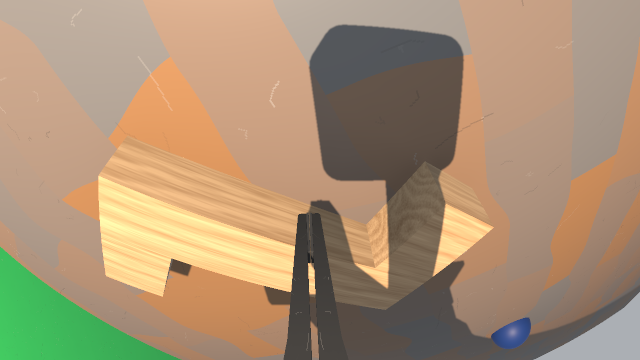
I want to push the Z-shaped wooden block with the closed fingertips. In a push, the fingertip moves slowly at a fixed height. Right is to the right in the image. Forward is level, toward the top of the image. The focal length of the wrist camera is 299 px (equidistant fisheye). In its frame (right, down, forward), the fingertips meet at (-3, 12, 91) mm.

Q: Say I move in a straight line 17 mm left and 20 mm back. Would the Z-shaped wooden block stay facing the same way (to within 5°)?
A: Yes.
